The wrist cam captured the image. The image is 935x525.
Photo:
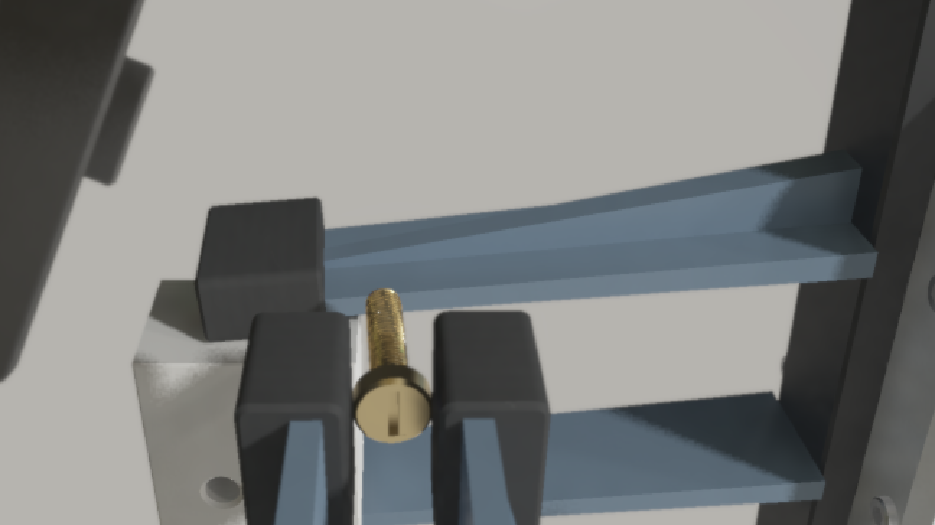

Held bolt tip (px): [383, 303]
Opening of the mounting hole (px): [221, 492]
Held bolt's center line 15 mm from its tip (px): [390, 381]
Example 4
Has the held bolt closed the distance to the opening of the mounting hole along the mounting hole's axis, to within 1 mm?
Yes
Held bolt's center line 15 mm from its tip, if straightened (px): [382, 384]
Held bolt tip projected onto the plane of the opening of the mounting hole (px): [383, 300]
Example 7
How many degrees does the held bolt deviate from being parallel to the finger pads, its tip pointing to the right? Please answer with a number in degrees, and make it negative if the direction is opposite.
-2.8
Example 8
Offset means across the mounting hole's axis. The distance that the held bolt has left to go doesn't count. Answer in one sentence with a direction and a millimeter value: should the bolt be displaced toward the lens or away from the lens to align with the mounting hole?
It should be displaced 30.9 mm away from the lens.
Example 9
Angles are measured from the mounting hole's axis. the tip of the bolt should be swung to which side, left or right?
right
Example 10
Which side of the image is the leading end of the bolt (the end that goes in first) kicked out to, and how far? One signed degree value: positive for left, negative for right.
2.6°
